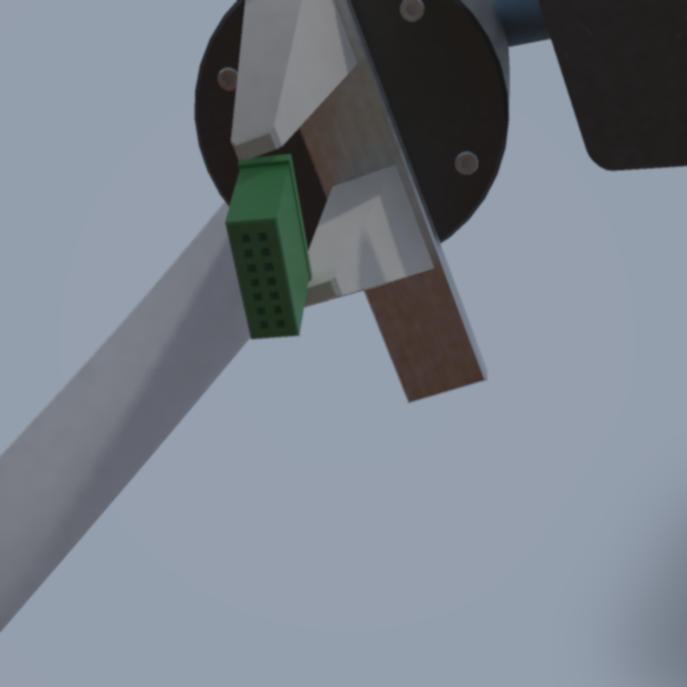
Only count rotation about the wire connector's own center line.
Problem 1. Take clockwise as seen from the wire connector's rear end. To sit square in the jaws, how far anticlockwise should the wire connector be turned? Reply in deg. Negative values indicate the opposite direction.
-15
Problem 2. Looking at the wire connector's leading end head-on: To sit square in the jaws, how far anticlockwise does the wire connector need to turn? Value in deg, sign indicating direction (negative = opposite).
+15
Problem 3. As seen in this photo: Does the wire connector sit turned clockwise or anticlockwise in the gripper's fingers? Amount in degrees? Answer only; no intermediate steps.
Clockwise, 15°
